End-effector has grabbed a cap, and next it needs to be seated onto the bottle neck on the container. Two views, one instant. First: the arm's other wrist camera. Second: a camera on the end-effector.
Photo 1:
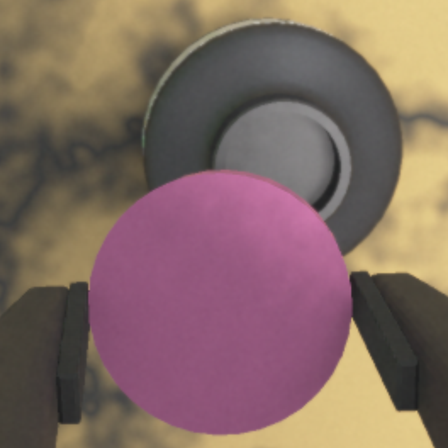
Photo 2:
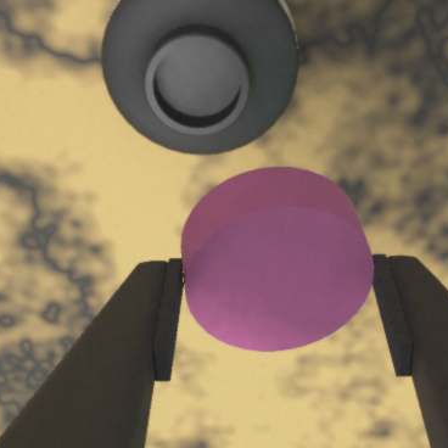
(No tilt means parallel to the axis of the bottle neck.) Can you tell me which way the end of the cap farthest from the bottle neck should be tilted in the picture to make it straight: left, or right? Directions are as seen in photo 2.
Left

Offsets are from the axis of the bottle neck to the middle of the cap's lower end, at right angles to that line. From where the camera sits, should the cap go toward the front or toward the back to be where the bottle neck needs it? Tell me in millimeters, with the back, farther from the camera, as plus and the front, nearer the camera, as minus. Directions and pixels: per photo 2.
+2.2 mm

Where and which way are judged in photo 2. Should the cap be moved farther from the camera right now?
Yes

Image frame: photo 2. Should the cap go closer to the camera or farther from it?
Farther

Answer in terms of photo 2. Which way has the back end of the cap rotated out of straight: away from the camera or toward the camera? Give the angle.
Away from the camera, 8°

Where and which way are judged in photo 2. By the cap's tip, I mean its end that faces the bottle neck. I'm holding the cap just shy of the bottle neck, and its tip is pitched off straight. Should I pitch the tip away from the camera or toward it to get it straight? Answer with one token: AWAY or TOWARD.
AWAY

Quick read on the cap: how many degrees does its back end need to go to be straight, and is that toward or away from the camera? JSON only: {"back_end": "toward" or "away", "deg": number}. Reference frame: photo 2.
{"back_end": "toward", "deg": 8}

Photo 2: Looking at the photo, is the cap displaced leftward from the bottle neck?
No

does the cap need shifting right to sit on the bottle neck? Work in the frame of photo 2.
no

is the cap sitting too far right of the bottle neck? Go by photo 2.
yes
